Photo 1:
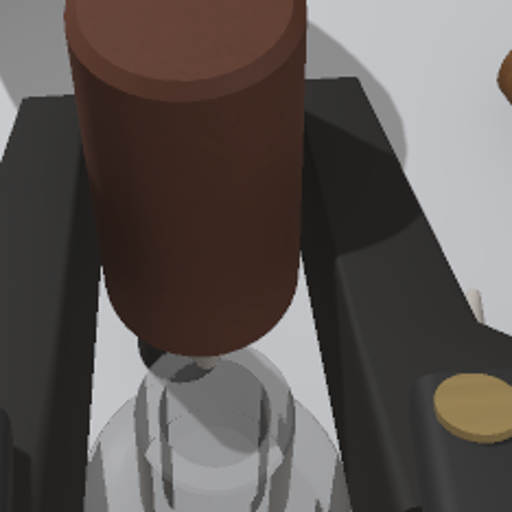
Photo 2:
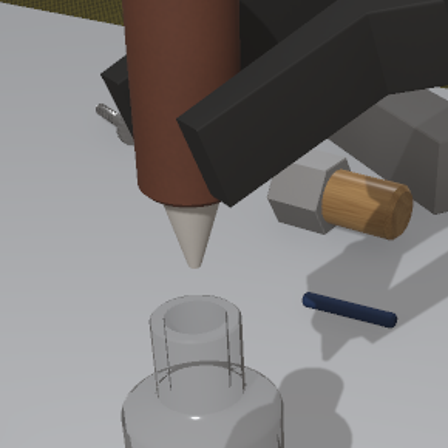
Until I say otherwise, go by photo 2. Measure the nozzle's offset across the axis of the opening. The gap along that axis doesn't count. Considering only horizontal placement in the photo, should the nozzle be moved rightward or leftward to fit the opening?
It should be moved leftward.
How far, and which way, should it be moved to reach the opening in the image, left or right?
0.6 mm left
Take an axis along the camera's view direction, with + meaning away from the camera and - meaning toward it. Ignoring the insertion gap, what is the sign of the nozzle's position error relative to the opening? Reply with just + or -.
-
